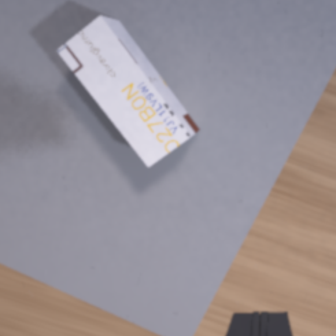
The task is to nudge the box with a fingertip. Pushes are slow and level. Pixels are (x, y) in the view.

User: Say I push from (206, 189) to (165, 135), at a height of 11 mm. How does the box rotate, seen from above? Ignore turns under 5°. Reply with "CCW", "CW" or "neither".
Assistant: neither
